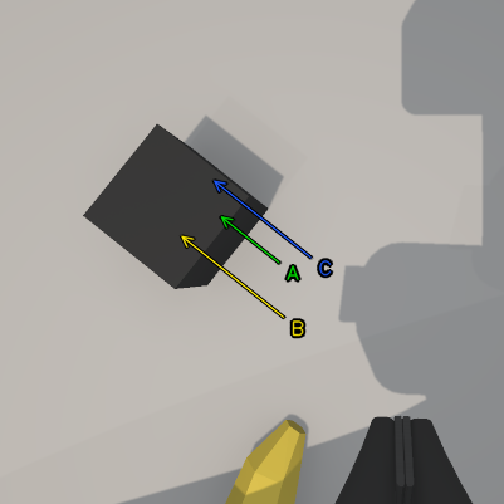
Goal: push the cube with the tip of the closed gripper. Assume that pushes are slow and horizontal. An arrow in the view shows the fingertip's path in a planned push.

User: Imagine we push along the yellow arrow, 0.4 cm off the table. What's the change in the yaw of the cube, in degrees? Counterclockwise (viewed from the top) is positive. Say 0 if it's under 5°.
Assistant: -34
